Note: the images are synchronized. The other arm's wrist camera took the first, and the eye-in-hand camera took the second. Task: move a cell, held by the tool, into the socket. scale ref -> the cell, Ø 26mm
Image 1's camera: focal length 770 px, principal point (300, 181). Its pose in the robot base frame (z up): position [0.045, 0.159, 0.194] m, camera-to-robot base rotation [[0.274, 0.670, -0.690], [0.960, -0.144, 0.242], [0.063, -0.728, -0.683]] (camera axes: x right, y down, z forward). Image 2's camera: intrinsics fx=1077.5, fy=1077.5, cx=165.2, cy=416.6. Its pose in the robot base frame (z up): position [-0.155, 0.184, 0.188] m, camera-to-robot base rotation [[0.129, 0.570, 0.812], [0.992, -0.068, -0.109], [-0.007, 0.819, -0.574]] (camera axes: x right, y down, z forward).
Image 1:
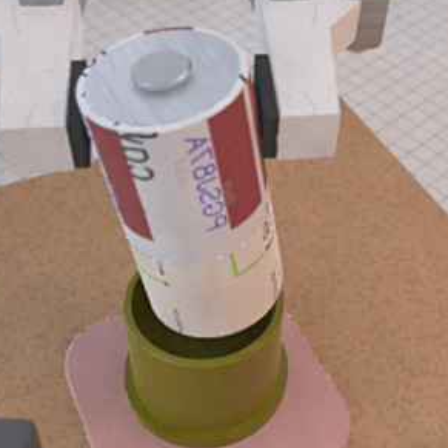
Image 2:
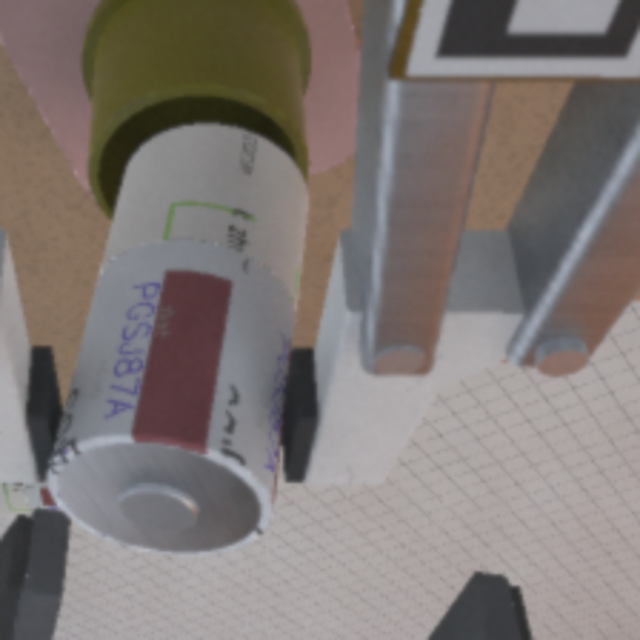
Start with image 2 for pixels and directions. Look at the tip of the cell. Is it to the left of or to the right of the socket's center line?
Right
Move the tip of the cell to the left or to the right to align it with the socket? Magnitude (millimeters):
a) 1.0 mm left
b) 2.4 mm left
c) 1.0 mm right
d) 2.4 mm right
b
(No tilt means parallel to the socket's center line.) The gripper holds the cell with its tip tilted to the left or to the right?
The tip is tilted to the right.
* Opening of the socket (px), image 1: (204, 297)
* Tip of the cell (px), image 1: (216, 282)
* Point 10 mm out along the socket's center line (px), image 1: (203, 264)
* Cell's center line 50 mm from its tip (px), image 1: (162, 73)
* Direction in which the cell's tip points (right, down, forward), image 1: [0.08, 0.71, 0.70]
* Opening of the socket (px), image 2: (198, 177)
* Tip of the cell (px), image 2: (215, 196)
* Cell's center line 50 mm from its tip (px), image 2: (158, 502)
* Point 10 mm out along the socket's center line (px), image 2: (198, 227)
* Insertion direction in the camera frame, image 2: [0.01, -0.82, 0.57]
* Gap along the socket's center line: 4.2 mm
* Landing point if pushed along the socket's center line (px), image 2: (214, 175)
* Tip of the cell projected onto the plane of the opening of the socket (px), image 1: (216, 295)
